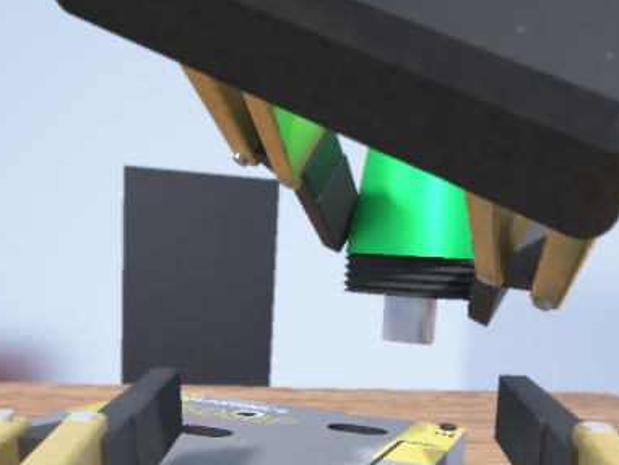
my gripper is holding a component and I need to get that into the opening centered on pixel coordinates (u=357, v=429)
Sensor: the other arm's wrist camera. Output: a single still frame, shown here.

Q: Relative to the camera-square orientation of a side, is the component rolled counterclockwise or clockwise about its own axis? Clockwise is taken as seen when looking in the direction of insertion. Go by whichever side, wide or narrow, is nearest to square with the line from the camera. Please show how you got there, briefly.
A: Across its lower end, its midline runs from (384, 339) to (431, 344)
Square to the camera, that would run from (382, 339) to (432, 343)
So it's rolled about 21° clockwise
Answer: clockwise

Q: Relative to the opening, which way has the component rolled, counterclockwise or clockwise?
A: clockwise

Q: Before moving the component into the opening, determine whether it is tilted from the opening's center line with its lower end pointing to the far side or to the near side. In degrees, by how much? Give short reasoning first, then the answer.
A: If it were straight, the component would be seen about 85° from end-on
It's seen about 84° from end-on
Its upper end leans 85 - 84 = 1° to the near side, so its lower end points to the far side
Answer: far side, 1°

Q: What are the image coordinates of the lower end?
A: (407, 341)

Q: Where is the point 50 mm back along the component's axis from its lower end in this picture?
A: (419, 184)

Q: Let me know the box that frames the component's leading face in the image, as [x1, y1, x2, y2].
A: [383, 338, 432, 344]

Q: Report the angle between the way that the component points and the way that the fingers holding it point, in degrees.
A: 69°

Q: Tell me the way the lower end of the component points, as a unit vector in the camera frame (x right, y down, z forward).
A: [-0.05, 0.98, 0.18]

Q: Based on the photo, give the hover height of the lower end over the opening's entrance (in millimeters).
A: 28.0 mm

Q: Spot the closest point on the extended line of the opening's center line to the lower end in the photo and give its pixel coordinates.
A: (363, 342)

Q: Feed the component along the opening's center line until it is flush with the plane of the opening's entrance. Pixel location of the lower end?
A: (400, 424)

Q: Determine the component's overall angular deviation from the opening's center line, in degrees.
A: 1°
